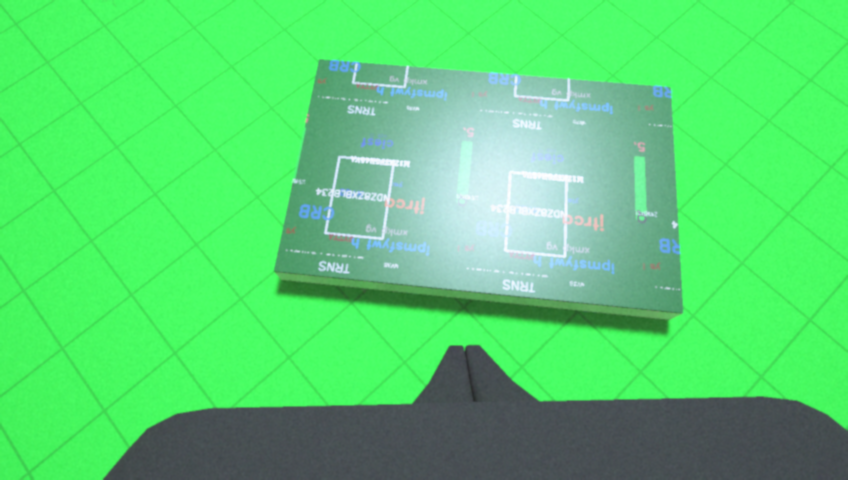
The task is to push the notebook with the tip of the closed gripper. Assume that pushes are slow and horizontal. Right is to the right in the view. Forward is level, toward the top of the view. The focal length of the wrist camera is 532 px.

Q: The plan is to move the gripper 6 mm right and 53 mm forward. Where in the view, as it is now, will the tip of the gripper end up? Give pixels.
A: (477, 214)

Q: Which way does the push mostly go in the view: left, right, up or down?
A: up

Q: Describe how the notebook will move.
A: It slides along with almost no turn.

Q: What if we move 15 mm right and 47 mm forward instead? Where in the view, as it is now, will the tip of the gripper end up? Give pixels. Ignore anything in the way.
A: (503, 229)
